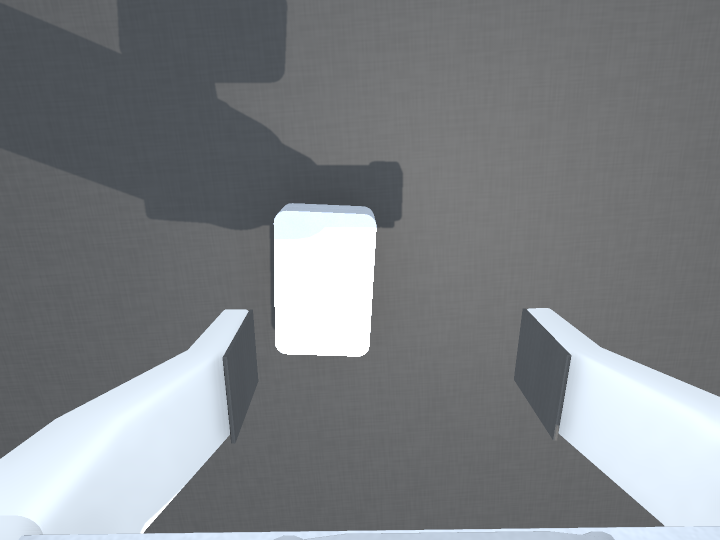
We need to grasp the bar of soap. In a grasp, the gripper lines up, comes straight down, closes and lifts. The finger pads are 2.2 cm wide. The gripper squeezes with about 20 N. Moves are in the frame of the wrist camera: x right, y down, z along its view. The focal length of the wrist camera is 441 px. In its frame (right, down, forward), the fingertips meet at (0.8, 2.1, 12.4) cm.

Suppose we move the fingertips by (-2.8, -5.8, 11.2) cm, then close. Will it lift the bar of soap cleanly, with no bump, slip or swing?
Yes.

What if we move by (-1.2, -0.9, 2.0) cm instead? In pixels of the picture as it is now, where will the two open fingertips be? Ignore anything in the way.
(234, 309) and (460, 308)

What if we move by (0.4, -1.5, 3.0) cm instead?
(286, 288) and (497, 287)

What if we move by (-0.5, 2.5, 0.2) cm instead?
(238, 433) and (496, 431)

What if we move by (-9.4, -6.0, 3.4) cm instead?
(17, 163) and (224, 164)

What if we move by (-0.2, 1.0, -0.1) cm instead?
(249, 382) and (513, 380)

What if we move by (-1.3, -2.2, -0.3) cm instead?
(206, 267) and (475, 267)

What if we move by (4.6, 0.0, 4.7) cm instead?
(404, 325) and (593, 324)

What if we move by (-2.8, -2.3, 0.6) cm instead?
(164, 265) and (415, 265)
